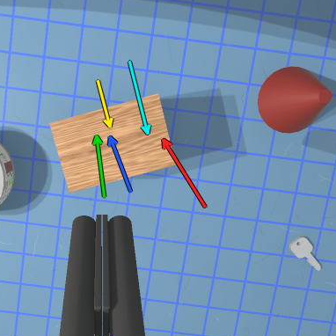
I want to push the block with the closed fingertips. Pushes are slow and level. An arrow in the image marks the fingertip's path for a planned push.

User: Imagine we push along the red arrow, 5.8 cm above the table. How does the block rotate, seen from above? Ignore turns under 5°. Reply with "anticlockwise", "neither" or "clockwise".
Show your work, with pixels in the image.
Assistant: The push goes from (205, 206) to (163, 140).
In the image, it goes mostly up.
The center of mass is at (111, 141).
The push's line passes right of the center of mass.
Pushing up, right of the center of mass, turns it counterclockwise.
Answer: anticlockwise
